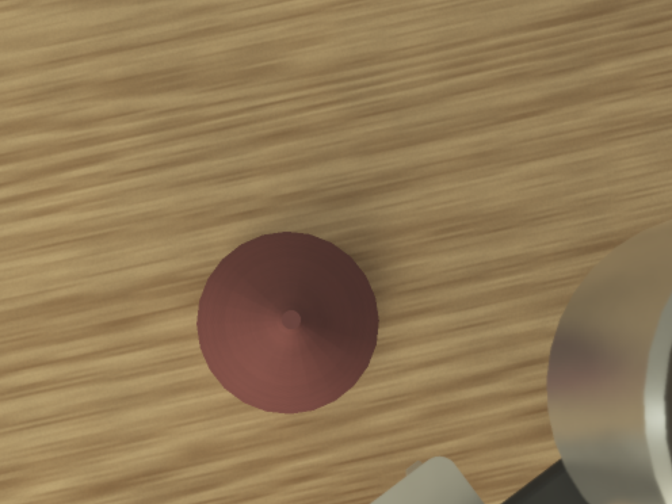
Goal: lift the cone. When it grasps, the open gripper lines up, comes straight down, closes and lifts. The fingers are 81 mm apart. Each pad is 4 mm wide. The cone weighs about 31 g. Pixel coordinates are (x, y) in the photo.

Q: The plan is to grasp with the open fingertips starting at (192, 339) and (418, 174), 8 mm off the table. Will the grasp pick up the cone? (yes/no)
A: no
